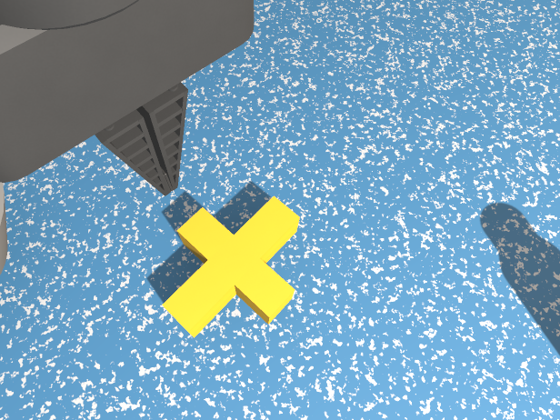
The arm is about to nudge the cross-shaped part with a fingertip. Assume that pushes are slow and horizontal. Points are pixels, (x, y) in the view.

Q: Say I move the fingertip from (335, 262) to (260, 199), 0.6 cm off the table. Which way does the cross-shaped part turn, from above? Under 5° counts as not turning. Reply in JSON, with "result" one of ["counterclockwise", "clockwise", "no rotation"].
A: {"result": "counterclockwise"}
